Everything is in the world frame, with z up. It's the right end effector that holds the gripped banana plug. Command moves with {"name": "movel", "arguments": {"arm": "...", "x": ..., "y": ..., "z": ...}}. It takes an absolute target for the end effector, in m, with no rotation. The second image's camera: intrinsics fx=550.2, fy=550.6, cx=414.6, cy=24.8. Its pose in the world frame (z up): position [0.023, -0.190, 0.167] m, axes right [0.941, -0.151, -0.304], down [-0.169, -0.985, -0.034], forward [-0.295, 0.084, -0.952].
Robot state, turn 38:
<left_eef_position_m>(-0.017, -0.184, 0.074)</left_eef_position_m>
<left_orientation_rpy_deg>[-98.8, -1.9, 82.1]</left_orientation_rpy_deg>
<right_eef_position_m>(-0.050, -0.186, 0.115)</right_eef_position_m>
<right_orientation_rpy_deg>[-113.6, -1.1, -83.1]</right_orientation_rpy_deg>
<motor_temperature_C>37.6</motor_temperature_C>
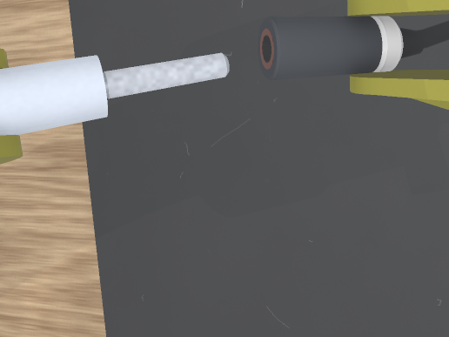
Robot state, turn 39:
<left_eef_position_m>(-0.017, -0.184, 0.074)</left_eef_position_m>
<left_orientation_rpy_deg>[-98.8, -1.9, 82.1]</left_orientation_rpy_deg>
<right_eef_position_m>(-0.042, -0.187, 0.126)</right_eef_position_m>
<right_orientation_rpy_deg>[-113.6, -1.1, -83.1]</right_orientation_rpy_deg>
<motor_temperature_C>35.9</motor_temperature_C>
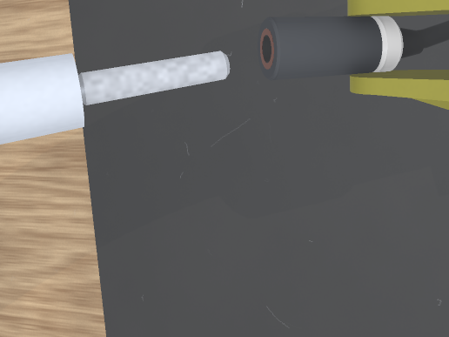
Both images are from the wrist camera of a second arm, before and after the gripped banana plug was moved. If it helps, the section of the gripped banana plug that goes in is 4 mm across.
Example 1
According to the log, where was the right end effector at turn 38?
(-0.050, -0.186, 0.115)
